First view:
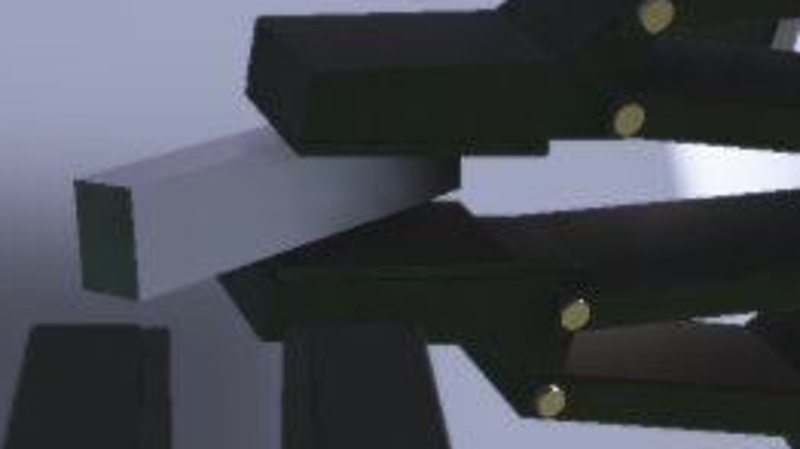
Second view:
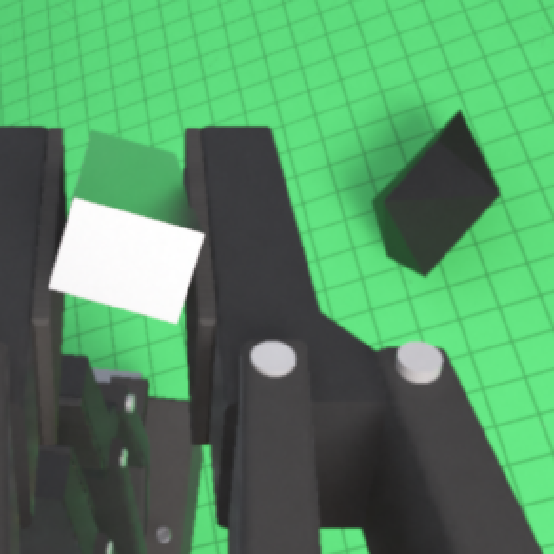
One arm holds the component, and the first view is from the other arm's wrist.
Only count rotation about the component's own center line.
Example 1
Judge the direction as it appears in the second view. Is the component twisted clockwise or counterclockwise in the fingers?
clockwise
